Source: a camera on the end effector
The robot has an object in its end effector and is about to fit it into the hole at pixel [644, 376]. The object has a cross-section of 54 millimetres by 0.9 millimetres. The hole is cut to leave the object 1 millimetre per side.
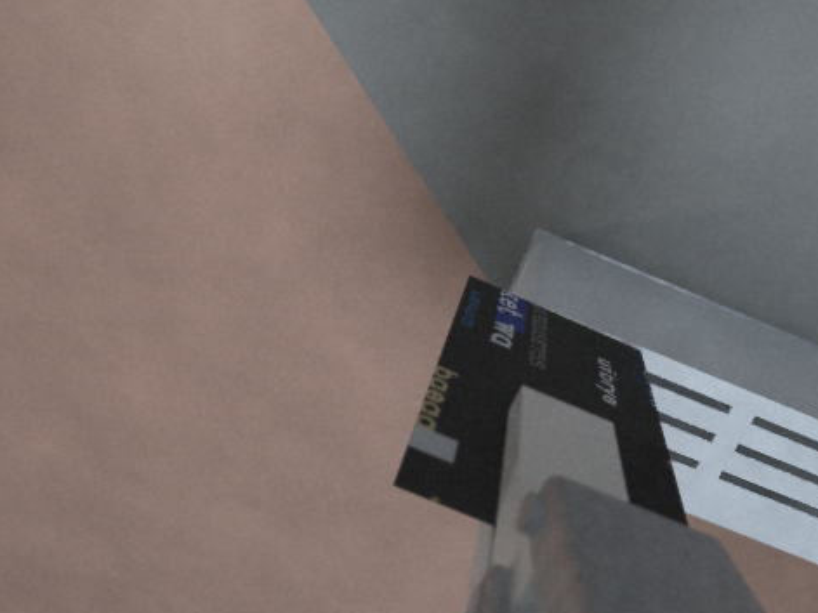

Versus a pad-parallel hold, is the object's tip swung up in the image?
no

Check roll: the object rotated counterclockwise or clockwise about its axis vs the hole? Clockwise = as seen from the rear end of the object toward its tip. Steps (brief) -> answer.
Across its tip, its midline runs from [473, 278] to [635, 349]
Matched to the hole, that would run from [472, 280] to [637, 347]
So it's rolled about 2° clockwise
Answer: clockwise

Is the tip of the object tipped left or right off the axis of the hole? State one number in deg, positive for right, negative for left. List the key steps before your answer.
Tip at [555, 314]
30 mm back along its center line: [555, 367]
If it were straight, that would be at [551, 371]
The difference has a component of 4.5 px right
At about 4.16 px/mm, that's 4.5 / 4.16 = 1.1 mm
Its rear end leans asin(1.1 / 30) = 2° that way, so its tip points left
Answer: -2

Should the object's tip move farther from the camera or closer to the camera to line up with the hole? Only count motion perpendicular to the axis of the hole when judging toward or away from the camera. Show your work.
Tip at [555, 314], hole at [644, 376]
Gap along the axis ≈ 2.4 mm
Pushed straight in, it lands at [556, 310]
Its miss has a component of 70.3 px closer to the camera
Scale that way ≈ 3.09 px/mm
Offset = 70.3 / 3.09 = 22.8 mm
Answer: farther

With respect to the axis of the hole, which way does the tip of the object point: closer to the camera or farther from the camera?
farther
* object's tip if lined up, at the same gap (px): [645, 380]
